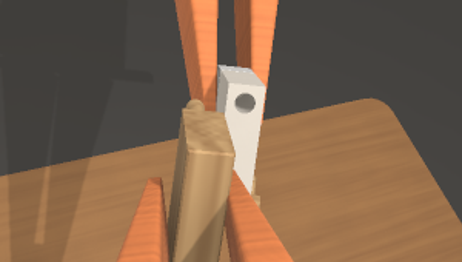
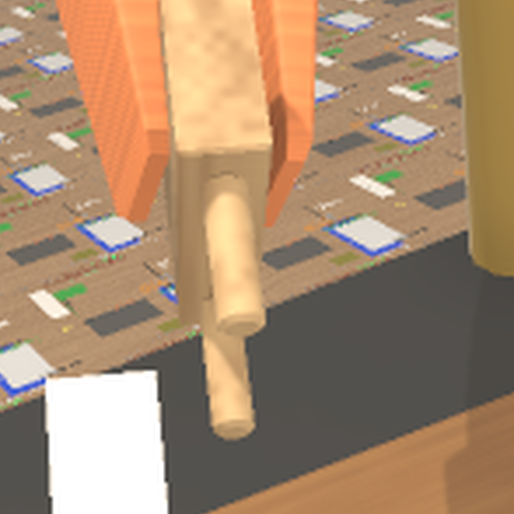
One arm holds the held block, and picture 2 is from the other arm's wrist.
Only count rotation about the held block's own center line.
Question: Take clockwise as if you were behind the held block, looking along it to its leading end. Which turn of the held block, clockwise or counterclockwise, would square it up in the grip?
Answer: Counterclockwise
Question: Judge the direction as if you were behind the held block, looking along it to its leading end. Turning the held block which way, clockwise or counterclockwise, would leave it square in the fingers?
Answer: Counterclockwise
